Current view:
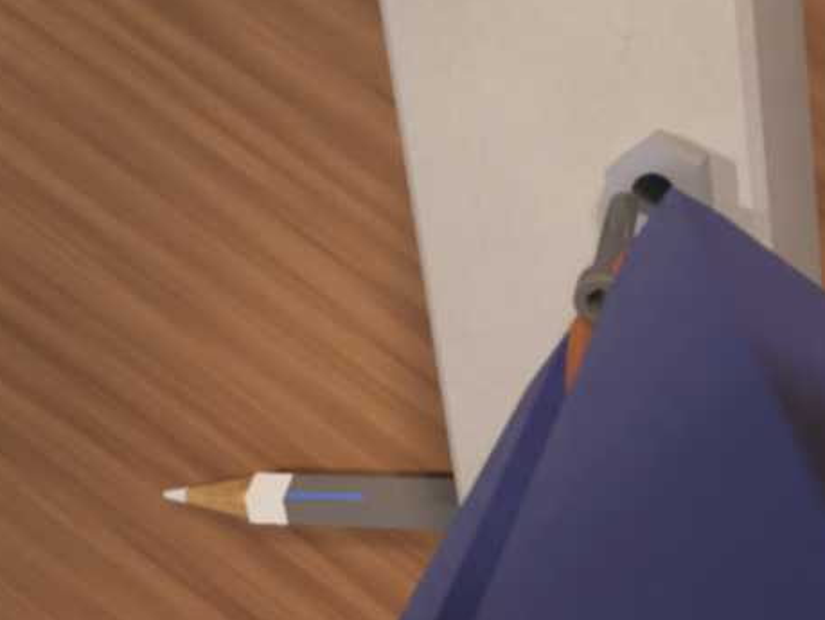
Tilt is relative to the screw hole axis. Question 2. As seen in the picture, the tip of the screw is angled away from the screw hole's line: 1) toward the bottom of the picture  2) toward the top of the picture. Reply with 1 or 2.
2

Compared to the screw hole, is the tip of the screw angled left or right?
Left.

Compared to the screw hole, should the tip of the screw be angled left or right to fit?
Right.

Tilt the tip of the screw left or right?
Right

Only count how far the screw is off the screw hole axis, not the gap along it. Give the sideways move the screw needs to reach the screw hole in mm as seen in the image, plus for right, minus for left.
+2.2 mm
